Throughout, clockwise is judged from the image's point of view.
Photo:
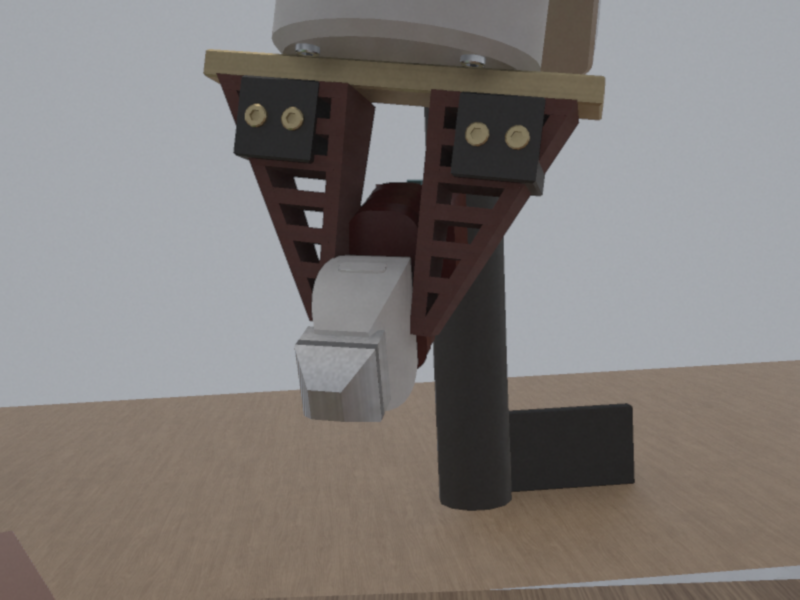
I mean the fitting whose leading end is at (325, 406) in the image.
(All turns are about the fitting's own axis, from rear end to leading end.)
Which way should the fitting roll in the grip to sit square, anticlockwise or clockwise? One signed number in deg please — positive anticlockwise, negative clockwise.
-5
